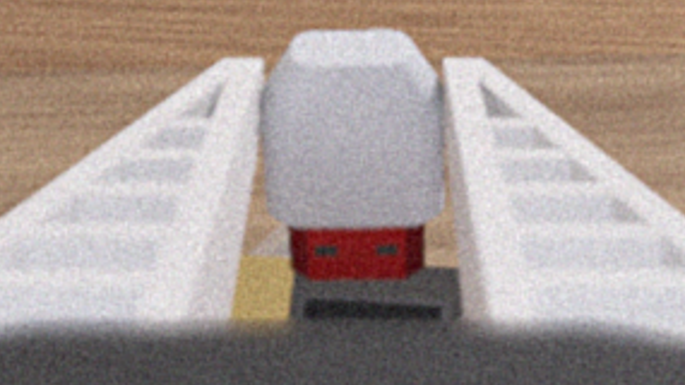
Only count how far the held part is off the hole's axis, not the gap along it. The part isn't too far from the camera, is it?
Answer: Yes, it is.
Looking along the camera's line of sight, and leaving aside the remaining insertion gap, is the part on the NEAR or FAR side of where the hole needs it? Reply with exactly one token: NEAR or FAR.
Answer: FAR
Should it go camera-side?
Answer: Yes.
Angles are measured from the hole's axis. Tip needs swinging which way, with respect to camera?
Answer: Away from the camera.
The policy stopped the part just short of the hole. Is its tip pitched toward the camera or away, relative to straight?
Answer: Its tip is pitched toward the camera.
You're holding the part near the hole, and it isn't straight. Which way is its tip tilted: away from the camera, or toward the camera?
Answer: toward
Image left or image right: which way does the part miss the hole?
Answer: Image left
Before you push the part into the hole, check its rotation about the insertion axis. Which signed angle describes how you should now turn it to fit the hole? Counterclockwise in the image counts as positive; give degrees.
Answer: -4°
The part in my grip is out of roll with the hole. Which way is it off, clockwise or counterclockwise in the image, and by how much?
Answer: Counterclockwise, by 4°.
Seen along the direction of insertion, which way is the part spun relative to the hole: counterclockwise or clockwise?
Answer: It's spun counterclockwise.
